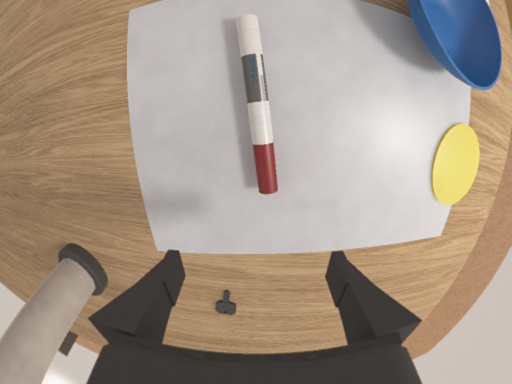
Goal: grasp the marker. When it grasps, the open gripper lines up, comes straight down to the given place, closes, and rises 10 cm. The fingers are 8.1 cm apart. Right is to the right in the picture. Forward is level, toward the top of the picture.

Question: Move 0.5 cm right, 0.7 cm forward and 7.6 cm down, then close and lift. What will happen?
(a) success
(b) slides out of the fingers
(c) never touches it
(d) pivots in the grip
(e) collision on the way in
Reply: a
